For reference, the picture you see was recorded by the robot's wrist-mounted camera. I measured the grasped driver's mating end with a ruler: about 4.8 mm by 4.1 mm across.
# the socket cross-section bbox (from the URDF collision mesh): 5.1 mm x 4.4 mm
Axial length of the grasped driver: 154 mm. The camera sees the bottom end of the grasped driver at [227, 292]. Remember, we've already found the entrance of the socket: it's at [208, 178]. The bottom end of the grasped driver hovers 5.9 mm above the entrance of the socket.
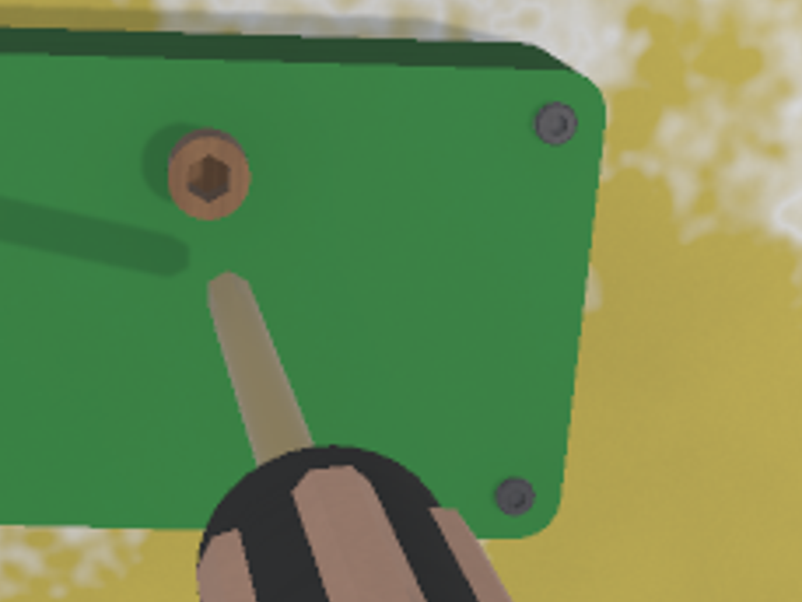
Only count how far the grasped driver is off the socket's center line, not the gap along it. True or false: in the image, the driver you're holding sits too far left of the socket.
False

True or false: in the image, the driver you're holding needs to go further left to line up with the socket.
True

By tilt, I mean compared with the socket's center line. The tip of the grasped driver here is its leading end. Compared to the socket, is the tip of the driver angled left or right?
Left.

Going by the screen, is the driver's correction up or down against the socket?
The correction is up on the screen.
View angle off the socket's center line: 11°
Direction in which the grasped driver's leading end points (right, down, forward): [-0.05, -0.38, 0.92]
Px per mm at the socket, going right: 9.4
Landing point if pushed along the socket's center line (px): [225, 279]
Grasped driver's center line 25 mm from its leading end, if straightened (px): [237, 356]
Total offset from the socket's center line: 11 mm
